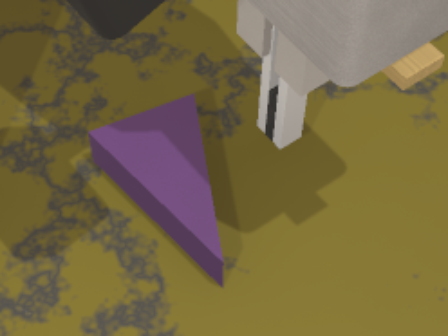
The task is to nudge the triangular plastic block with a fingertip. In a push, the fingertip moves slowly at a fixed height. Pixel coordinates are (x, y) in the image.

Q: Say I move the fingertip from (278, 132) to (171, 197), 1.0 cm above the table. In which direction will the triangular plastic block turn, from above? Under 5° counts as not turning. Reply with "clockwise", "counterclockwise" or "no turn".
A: clockwise
